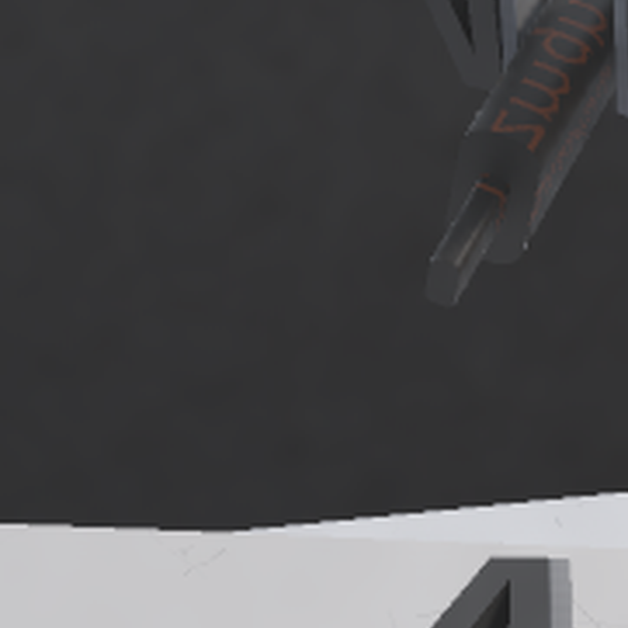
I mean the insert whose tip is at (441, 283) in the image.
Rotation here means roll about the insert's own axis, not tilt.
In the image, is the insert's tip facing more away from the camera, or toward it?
Toward

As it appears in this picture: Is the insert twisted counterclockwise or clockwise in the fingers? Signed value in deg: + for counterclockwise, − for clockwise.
-13
